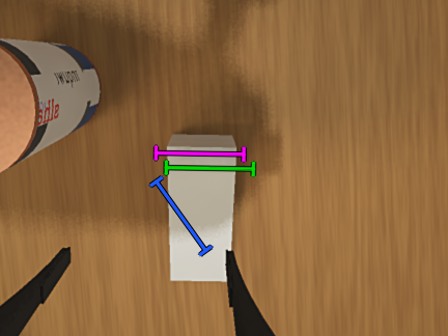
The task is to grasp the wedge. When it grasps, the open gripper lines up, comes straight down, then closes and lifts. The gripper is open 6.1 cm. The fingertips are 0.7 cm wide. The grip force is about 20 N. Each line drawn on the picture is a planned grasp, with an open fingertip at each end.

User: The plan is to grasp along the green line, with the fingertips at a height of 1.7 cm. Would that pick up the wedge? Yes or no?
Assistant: Yes
